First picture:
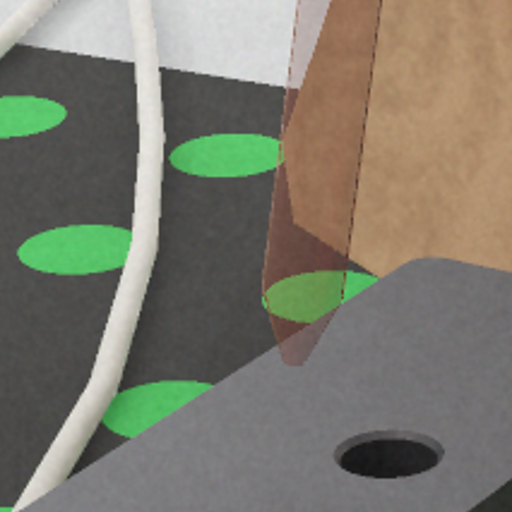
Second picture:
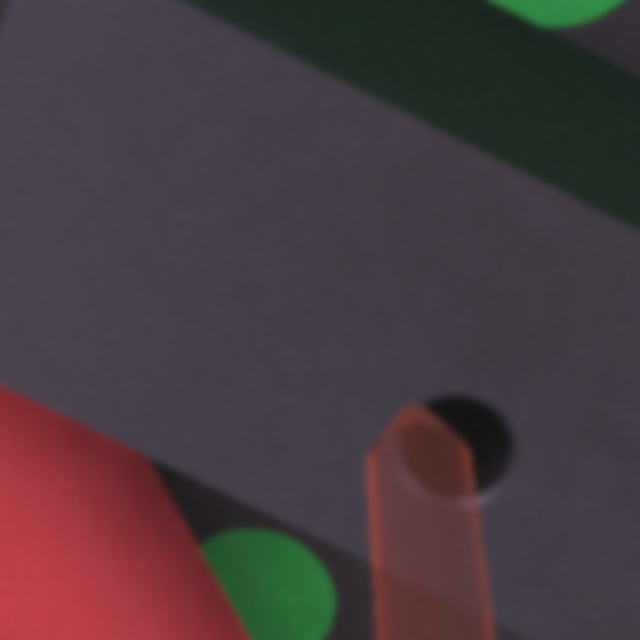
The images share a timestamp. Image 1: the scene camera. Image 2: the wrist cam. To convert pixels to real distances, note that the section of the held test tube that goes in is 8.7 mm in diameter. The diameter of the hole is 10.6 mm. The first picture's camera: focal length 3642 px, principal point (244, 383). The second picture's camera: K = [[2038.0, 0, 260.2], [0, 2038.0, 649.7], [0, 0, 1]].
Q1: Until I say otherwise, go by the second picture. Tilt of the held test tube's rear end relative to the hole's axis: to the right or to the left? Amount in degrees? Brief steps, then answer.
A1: Tip at (413, 414)
20 mm back along its center line: (427, 555)
If it were straight, that would be at (388, 524)
The difference has a component of 44.6 px to the right
At about 12.65 px/mm, that's 44.6 / 12.65 = 3.5 mm
Its rear end leans asin(3.5 / 20) = 10° that way, so its tip points to the left
So: 10 degrees right

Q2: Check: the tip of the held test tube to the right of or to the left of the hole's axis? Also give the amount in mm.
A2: 4.4 mm left

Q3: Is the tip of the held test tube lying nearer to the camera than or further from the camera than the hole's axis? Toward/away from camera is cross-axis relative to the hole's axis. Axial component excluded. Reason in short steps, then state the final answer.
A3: The second picture: tip at (413, 414), hole at (455, 452)
The first picture: tip at (293, 363), hole at (388, 453)
Let g be the gap along the axis, d the offset away from the second picture's camera, and s the offset to the right in the second picture
s ≈ -4.4 mm
In the second picture it looks -2.6 mm out along the axis: 0.45 g + 0.89 d + 0.02 s = -2.6
In the first picture it looks 10.0 mm out along the axis: 0.9 g - 0.13 d + 0.42 s = 10.0
Solving: g = 11.9 mm, d = -8.8 mm
So: nearer

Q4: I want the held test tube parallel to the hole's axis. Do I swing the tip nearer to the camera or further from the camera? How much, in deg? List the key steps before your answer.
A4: Tip at (413, 414)
20 mm back along its center line: (427, 555)
If it were straight, that would be at (388, 524)
The difference has a component of 25.3 px further from the camera
At about 11.01 px/mm, that's 25.3 / 11.01 = 2.3 mm
Its rear end leans asin(2.3 / 20) = 7° that way, so its tip points nearer to the camera
So: 7 degrees further

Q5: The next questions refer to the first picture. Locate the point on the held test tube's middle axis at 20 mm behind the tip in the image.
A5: (316, 182)

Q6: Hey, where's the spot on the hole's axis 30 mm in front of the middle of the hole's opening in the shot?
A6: (379, 197)

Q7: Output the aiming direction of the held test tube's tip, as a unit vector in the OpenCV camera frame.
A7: [-0.12, 0.95, 0.29]

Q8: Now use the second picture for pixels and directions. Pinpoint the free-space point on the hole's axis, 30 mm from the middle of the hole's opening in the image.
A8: (425, 617)

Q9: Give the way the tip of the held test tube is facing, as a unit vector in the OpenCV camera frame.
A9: [0.00, -0.65, 0.76]

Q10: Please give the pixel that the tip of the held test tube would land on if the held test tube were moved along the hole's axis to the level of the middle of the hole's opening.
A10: (425, 358)

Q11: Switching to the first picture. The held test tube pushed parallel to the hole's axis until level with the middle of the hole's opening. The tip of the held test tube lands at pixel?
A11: (297, 463)
